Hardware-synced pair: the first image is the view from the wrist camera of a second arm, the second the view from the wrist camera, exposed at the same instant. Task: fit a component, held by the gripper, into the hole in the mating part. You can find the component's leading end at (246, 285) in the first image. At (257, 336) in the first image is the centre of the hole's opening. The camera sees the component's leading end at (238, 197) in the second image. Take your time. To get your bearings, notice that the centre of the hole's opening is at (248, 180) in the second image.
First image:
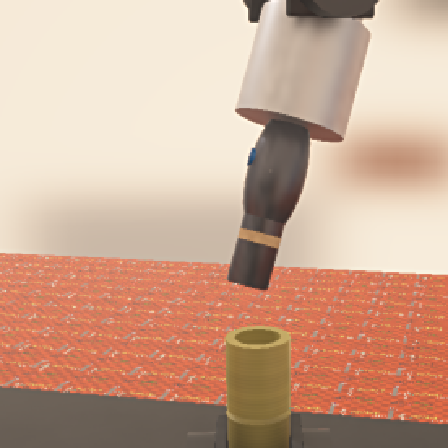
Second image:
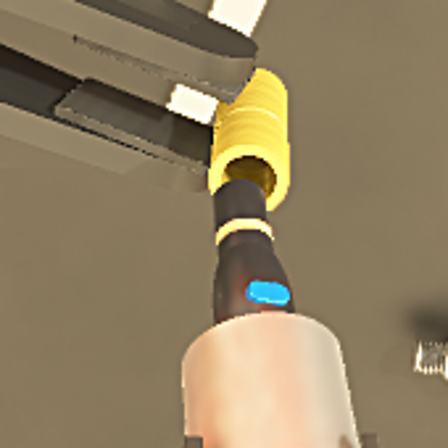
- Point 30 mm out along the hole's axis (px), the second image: (241, 329)
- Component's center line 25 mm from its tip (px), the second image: (266, 395)
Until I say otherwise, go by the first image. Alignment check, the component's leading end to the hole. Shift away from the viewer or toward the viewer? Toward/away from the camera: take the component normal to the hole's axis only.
Away
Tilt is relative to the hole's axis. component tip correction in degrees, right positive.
16
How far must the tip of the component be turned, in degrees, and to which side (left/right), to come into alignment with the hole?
16 degrees, right
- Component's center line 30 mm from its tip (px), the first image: (306, 61)
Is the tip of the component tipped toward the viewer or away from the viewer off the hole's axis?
Toward
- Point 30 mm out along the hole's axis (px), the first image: (255, 107)
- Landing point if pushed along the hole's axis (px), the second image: (240, 166)
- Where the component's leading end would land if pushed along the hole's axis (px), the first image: (247, 340)
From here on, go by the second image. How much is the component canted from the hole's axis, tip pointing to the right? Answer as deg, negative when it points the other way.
-8
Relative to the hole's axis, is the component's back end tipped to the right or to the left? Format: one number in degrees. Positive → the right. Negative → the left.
8
